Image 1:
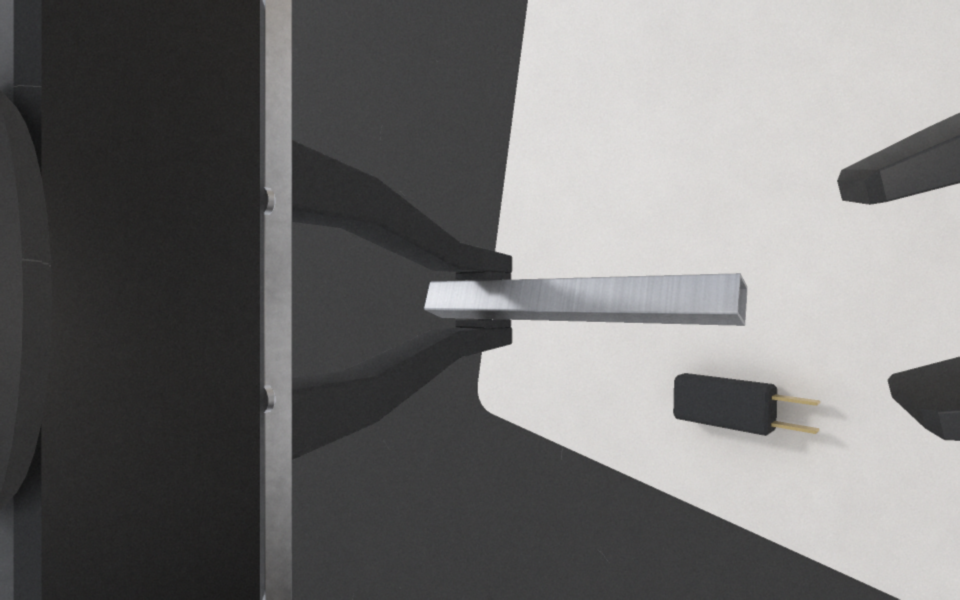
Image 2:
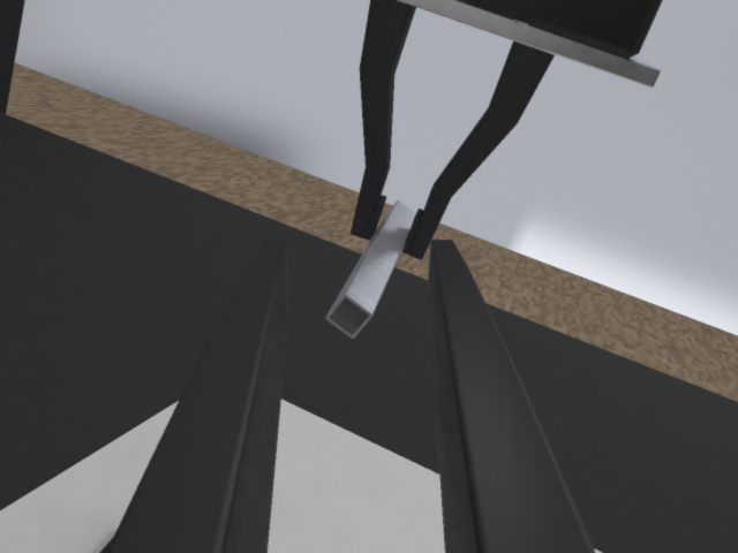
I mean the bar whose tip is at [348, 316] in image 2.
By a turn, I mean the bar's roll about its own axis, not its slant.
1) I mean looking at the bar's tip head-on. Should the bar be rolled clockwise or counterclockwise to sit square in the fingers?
counterclockwise
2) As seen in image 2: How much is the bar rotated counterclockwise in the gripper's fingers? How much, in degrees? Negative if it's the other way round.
-18.3
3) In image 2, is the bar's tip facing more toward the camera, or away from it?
toward
